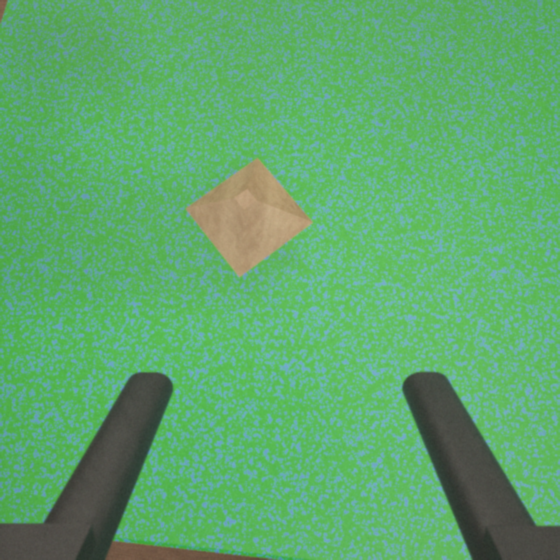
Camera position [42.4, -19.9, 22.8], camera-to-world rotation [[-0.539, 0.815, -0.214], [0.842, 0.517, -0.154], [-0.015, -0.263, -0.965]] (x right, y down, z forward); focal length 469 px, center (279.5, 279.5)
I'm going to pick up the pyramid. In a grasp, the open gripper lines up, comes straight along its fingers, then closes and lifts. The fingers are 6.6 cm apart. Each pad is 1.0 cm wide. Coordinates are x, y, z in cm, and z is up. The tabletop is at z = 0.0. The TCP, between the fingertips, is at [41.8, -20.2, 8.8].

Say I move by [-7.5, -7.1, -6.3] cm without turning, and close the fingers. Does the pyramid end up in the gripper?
No.

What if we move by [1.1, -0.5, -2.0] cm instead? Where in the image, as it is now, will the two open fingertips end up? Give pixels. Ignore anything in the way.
[155, 408] and [356, 408]

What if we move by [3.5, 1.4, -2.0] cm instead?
[161, 508] and [372, 509]

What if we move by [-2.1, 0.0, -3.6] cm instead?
[229, 340] and [405, 340]

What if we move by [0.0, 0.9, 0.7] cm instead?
[195, 401] and [435, 401]

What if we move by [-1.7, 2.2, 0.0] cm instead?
[267, 376] and [494, 376]

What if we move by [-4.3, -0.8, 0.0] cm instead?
[234, 251] and [444, 251]

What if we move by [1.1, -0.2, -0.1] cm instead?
[147, 414] and [375, 414]
